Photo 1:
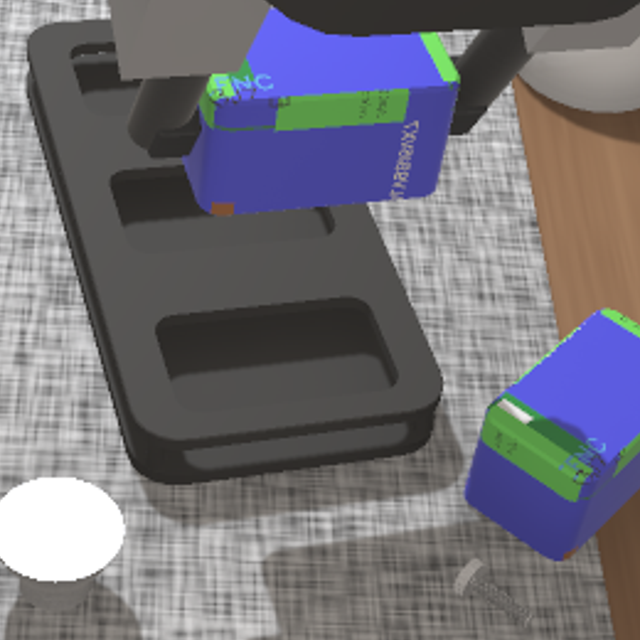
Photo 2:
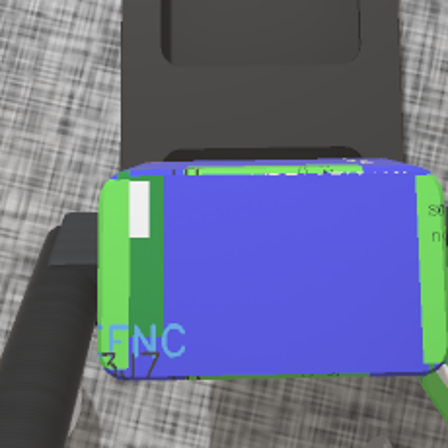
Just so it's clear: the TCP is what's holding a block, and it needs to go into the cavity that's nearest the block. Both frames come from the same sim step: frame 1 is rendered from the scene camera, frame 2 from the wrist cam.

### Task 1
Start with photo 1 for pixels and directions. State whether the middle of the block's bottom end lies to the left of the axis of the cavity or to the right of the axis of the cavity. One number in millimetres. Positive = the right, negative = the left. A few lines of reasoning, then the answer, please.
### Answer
Leading end at (304, 162), cavity at (276, 352)
Gap along the axis ≈ 62.5 mm
Pushed straight in, it lands at (275, 352)
Its miss has a component of 1.3 px to the left
Scale that way ≈ 3.94 px/mm
Offset = 1.3 / 3.94 = 0.3 mm
Answer: -0.3
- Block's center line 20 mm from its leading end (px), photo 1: (315, 92)
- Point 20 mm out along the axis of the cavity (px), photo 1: (285, 295)
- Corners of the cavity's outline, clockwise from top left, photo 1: (150, 317), (365, 294), (404, 387), (180, 415)
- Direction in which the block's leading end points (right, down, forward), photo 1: [-0.14, 0.68, 0.71]
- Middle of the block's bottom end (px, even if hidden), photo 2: (268, 242)
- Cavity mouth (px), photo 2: (263, 209)
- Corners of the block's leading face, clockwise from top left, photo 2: (132, 166), (400, 162), (407, 320), (131, 325)
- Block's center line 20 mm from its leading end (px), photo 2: (271, 259)
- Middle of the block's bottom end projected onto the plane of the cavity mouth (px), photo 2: (262, 208)

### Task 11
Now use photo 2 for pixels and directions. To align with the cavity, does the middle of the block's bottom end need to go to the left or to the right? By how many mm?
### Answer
0.3 mm right
